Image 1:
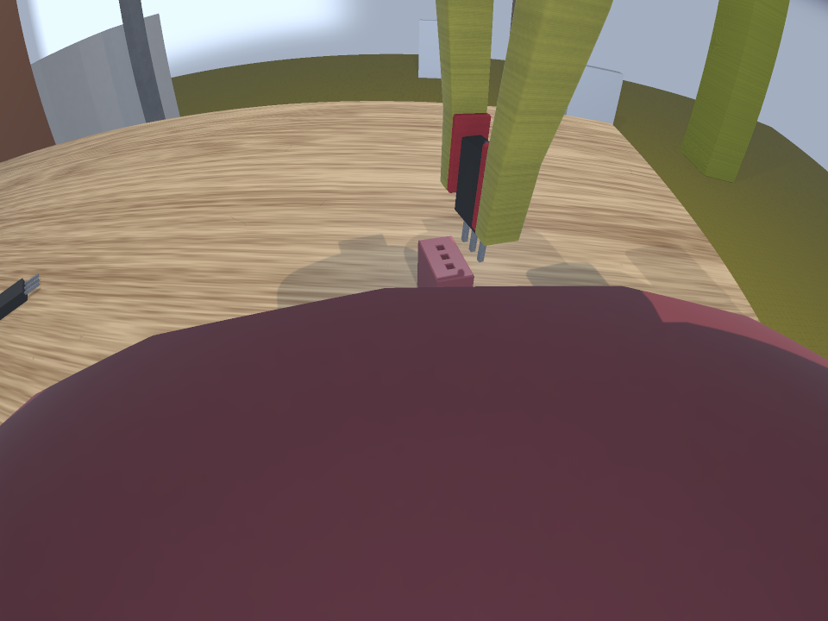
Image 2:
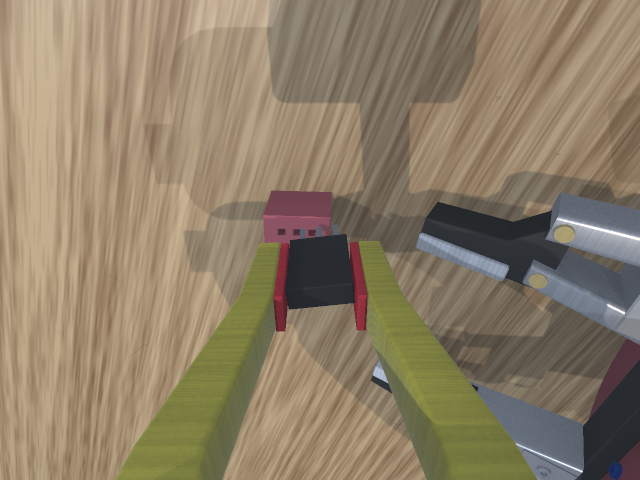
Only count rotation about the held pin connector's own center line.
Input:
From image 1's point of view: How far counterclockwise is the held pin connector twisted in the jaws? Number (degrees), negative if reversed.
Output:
6
